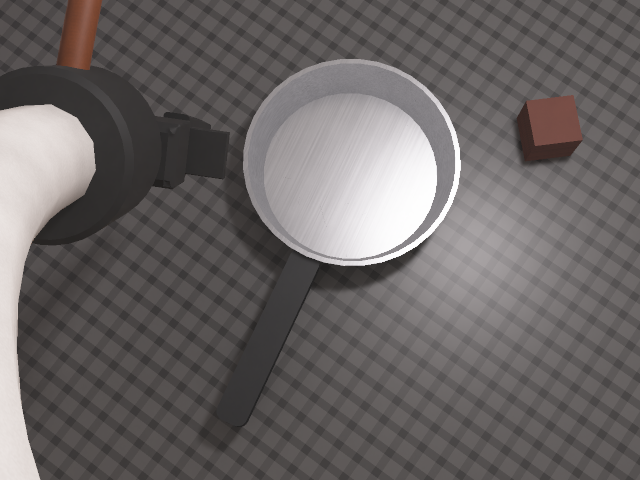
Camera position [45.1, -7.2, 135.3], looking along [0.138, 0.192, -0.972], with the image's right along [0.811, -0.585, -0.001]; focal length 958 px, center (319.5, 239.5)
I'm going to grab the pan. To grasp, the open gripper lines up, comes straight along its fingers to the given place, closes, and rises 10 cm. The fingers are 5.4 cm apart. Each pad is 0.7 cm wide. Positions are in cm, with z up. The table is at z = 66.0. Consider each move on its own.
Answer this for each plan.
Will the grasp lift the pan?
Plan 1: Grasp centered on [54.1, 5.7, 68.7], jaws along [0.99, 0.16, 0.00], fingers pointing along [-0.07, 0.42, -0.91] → No.
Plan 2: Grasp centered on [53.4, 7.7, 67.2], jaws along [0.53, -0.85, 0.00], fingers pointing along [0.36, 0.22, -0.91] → No.
